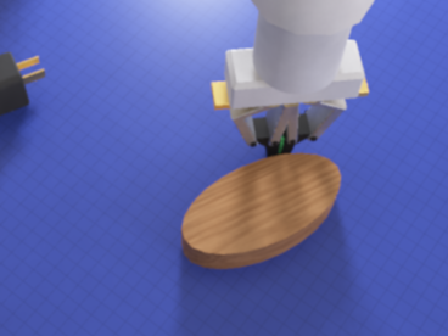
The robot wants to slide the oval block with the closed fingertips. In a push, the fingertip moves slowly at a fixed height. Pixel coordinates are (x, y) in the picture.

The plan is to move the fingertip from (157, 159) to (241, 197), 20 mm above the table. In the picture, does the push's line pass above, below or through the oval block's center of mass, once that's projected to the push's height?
Through it

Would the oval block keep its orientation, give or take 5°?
Yes.
